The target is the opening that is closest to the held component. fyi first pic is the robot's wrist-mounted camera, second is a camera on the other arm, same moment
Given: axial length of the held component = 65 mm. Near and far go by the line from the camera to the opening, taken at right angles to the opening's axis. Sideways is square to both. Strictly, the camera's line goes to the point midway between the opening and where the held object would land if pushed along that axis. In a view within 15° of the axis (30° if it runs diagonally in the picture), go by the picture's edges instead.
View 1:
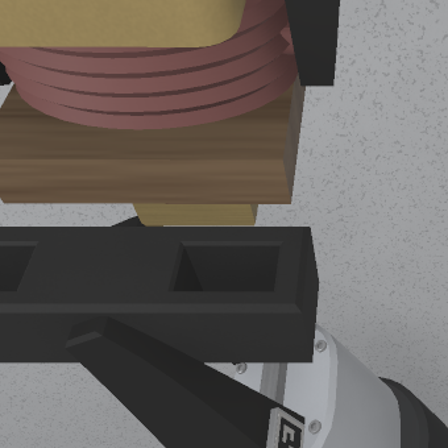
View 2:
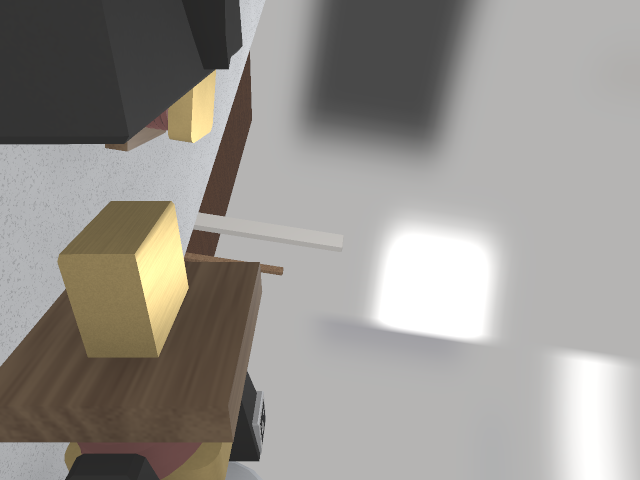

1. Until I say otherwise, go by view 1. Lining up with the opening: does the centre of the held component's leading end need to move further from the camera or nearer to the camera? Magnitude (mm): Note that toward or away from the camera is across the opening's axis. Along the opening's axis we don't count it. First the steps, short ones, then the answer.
View 1: tip at (205, 203), opening at (227, 265)
View 2: tip at (121, 224), opening at (95, 113)
Let g be the gap along the axis, d the offset away from view 1's camera, and s the offset to the right in view 1
s ≈ 0.0 mm
In view 1 it looks 15.9 mm out along the axis: 0.66 g + 0.75 d = 15.9
In view 2 it looks 23.6 mm out along the axis: 0.98 g - 0.16 d + 0.14 s = 23.6
Solving: g = 24.1 mm, d = 0.0 mm
Answer: 0.0 mm

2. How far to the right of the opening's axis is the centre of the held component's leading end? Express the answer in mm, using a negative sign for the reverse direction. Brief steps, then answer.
Tip at (205, 203), opening at (227, 265)
Gap along the axis ≈ 24.2 mm
Pushed straight in, it lands at (227, 265)
Its miss has a component of 0.0 px to the right
Scale that way ≈ 3.7 px/mm
Offset = 0.0 / 3.7 = 0.0 mm
Answer: 0.0
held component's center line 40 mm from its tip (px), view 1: (153, 55)
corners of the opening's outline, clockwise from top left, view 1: (183, 243), (279, 243), (273, 289), (172, 288)
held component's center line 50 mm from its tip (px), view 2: (160, 389)
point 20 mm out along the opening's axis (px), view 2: (117, 207)
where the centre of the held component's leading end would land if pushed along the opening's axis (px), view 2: (95, 113)
